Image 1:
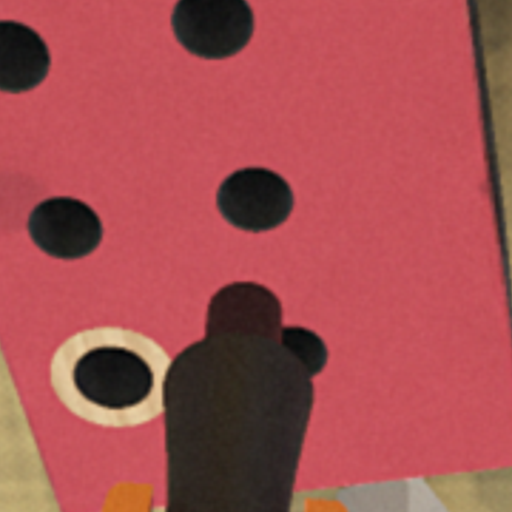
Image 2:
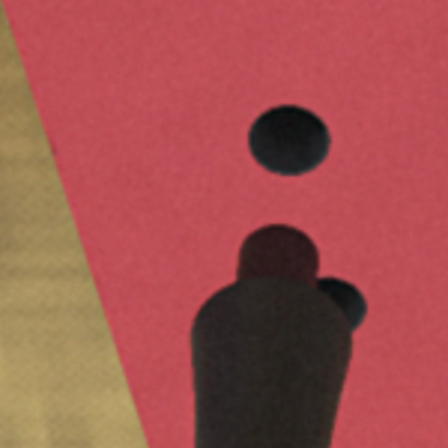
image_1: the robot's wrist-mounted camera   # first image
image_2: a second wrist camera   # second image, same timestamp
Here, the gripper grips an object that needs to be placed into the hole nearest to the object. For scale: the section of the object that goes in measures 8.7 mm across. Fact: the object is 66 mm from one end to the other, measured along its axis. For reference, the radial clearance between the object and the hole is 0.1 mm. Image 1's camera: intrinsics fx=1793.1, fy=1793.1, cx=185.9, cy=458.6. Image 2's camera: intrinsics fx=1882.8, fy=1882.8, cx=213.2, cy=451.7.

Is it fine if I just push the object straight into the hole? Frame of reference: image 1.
Yes. It's lined up and straight, so guide it straight in.
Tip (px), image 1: [245, 310]
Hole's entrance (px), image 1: [255, 199]
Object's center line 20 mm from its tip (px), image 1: [235, 423]
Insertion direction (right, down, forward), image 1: [0.08, -0.66, 0.75]
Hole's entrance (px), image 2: [289, 141]
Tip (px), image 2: [278, 255]
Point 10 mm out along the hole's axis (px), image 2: [284, 188]
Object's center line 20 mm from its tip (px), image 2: [268, 373]
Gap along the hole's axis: 23 mm
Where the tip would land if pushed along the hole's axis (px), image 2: [289, 141]
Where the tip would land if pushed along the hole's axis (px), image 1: [255, 199]
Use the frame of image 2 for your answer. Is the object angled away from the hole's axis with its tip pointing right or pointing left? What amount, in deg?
0°
